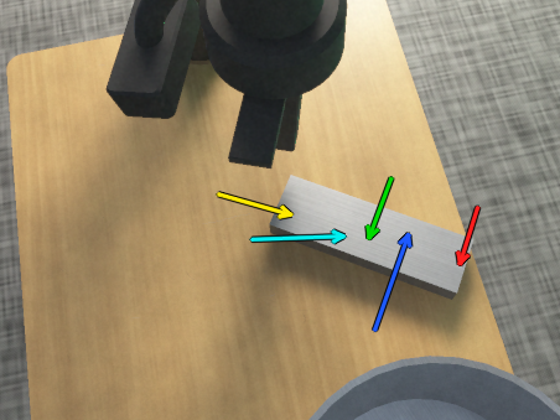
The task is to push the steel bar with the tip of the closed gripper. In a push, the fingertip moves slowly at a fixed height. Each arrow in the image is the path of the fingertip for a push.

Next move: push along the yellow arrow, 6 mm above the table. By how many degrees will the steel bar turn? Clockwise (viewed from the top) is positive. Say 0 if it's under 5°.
0
